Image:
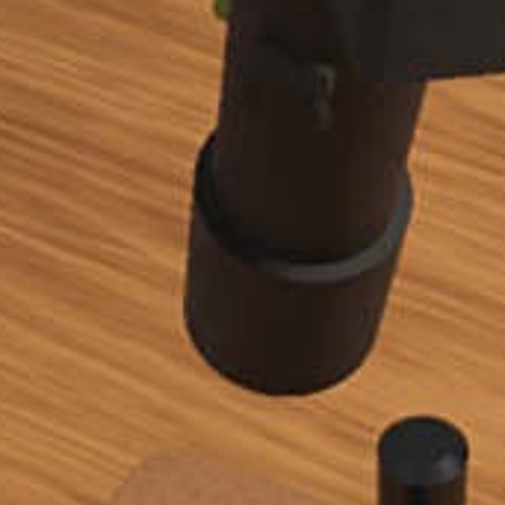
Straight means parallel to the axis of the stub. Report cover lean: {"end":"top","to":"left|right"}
{"end":"top","to":"right"}
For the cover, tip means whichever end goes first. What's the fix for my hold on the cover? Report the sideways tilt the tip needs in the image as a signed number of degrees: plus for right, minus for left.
7.4°
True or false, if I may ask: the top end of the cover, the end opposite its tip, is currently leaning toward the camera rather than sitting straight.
True
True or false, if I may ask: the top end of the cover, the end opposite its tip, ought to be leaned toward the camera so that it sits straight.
False
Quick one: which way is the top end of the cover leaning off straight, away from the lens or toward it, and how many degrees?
Toward the lens, 14.5°
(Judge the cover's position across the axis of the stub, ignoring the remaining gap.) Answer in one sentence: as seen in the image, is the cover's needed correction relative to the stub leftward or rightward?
Its needed correction is rightward.
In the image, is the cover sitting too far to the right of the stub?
No
